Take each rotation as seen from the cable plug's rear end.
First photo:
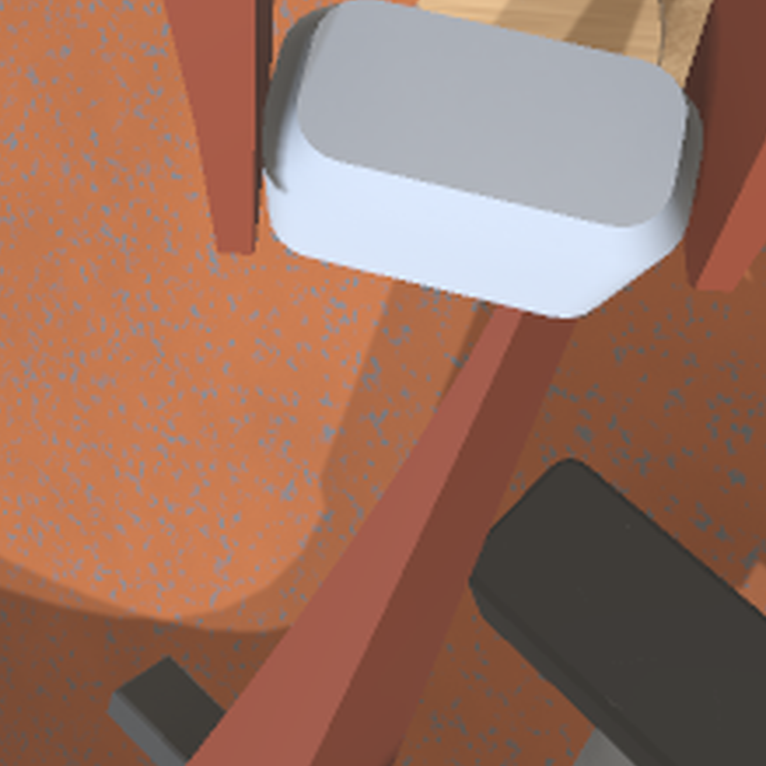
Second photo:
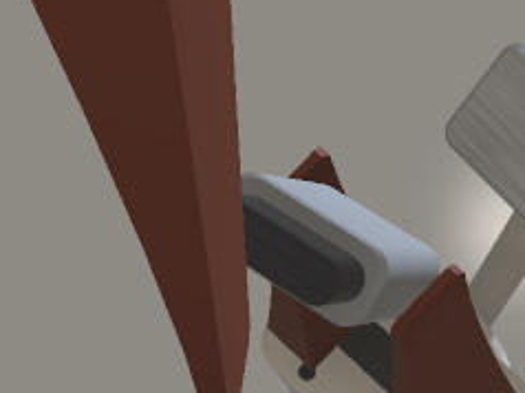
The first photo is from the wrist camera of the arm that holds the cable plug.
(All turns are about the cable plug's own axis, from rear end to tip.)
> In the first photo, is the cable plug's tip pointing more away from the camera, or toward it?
Away

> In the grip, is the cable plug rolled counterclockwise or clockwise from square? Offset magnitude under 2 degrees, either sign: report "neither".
Clockwise
